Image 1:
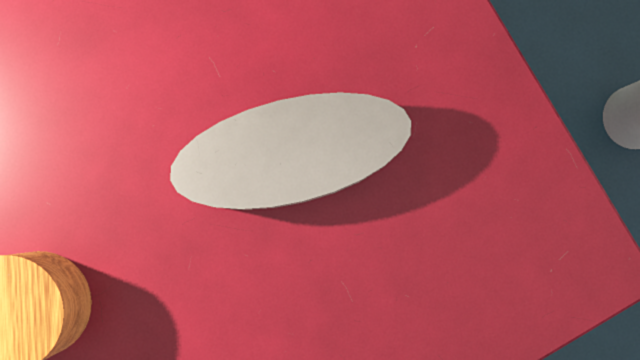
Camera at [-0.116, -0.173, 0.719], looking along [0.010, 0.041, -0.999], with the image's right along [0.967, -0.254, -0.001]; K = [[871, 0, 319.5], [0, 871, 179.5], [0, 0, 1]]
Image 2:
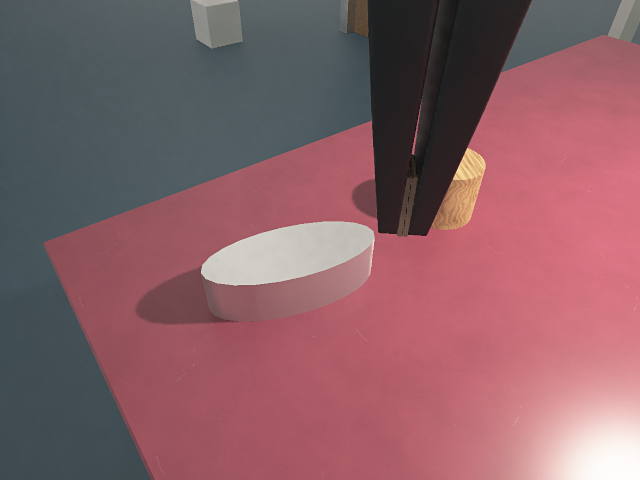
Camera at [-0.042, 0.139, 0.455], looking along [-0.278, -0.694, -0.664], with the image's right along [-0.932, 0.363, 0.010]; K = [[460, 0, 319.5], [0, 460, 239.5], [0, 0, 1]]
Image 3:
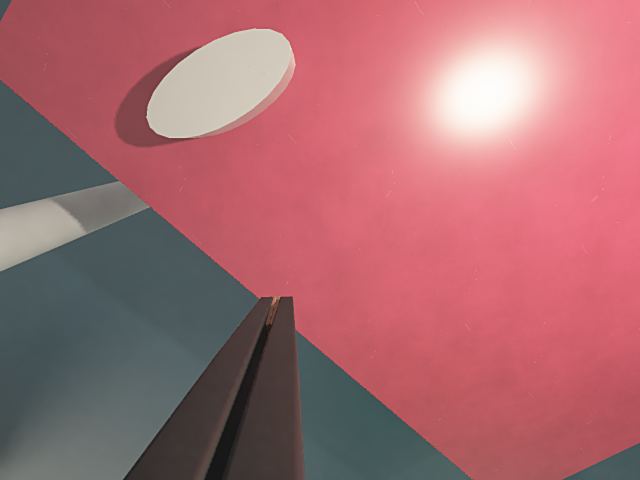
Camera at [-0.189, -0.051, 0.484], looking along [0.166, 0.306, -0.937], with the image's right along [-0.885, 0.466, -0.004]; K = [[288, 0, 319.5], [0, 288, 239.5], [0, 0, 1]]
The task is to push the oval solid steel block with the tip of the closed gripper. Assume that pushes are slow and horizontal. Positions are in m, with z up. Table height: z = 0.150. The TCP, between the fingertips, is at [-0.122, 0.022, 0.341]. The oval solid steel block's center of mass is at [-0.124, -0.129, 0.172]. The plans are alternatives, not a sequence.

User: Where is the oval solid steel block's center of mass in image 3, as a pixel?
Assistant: [224, 90]

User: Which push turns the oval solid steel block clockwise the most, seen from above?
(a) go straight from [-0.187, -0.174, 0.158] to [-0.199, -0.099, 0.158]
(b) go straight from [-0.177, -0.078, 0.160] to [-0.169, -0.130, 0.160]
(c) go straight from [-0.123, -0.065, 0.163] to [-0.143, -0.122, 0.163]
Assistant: (a)

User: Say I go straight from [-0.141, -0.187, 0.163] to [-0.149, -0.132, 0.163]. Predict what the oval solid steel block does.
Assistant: It slides, and turns clockwise by about 30° (seen from above).

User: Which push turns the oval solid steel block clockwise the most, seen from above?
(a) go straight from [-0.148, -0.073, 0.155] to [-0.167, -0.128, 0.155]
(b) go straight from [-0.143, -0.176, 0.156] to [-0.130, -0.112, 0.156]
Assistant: (b)

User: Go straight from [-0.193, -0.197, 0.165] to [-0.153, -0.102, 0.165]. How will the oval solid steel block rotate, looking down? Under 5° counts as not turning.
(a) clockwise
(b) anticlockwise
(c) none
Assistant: a

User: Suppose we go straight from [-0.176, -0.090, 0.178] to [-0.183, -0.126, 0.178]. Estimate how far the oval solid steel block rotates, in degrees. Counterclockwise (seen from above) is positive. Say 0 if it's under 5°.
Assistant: 22

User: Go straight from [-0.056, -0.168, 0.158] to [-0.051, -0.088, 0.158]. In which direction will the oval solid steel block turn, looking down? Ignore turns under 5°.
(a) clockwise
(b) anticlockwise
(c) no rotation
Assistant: b
